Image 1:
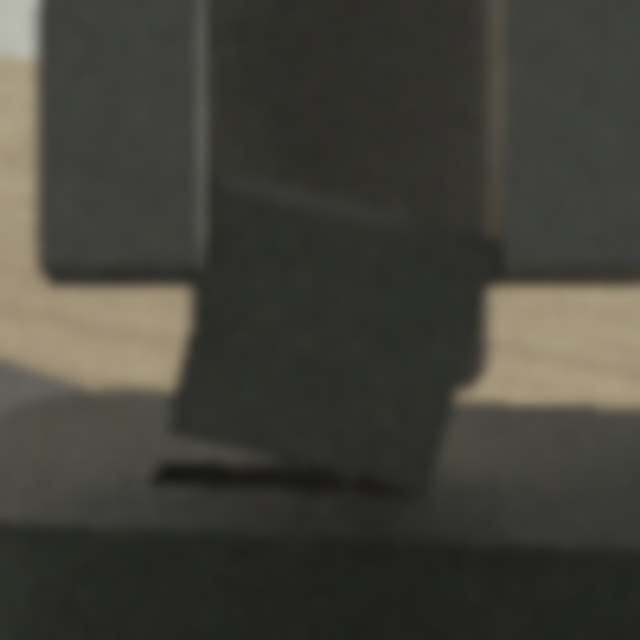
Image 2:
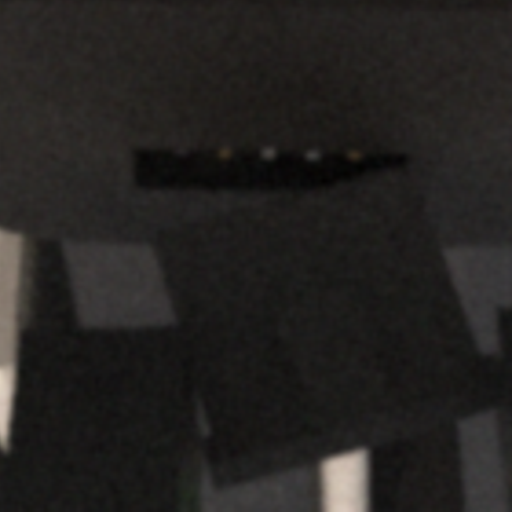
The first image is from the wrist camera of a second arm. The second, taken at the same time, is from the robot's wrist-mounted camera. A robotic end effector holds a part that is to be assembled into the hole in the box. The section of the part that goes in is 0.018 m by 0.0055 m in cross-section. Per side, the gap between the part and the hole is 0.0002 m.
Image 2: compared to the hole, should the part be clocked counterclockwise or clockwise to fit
clockwise
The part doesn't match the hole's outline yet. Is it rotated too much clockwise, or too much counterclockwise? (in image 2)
It's rotated too much counterclockwise.
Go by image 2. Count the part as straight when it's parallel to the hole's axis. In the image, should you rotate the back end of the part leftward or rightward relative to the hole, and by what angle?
Leftward, 14°
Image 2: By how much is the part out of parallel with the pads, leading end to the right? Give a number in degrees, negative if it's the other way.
-14
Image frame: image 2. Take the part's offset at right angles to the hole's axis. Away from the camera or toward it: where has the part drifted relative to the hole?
Away from it
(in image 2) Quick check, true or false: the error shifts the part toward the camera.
False
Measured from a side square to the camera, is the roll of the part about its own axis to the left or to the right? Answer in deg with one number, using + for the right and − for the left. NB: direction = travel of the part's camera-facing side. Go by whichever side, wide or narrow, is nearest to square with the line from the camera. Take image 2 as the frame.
4
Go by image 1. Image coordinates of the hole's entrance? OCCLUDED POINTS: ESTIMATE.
(286, 477)
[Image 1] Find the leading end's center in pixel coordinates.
(296, 451)
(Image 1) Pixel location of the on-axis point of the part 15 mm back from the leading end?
(353, 242)
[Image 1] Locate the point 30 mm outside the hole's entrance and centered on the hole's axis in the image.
(287, 39)
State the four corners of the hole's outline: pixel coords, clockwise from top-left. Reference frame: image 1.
(160, 459), (425, 470), (417, 496), (145, 485)
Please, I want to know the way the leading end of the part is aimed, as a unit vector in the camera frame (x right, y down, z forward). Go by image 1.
[-0.26, 0.92, 0.29]
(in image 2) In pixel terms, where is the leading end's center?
(281, 213)
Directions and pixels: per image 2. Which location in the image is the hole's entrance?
(269, 172)
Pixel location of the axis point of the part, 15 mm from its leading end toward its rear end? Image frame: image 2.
(348, 410)
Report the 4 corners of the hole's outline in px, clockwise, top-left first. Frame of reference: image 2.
(133, 148), (410, 153), (398, 193), (132, 188)
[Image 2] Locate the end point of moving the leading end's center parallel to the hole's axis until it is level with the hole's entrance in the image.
(280, 183)
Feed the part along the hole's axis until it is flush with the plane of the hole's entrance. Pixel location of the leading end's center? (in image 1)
(296, 485)
